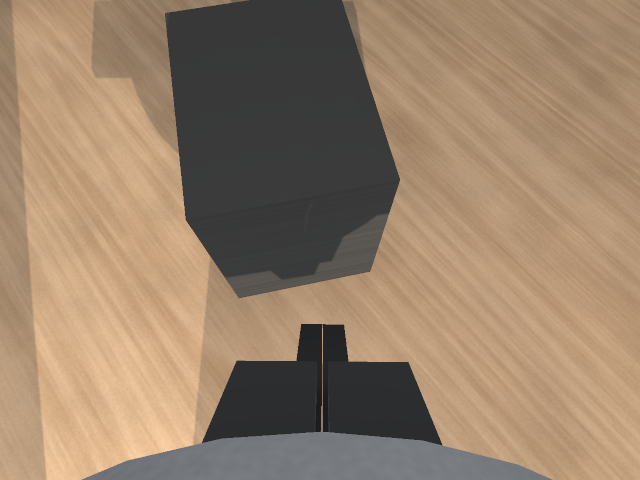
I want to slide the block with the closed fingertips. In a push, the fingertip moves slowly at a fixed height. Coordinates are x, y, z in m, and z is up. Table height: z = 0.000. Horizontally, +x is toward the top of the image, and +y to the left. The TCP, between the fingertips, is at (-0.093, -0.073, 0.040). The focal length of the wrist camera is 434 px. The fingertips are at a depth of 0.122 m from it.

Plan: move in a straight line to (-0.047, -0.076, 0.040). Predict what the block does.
It slides, and turns counterclockwise by about 10° (seen from above).

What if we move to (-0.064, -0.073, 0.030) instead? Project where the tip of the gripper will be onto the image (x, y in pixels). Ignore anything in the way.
(322, 270)

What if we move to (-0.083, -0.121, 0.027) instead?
(473, 328)

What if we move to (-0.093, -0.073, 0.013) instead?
(322, 365)

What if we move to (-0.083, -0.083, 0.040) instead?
(358, 320)

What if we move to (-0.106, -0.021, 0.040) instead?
(132, 405)
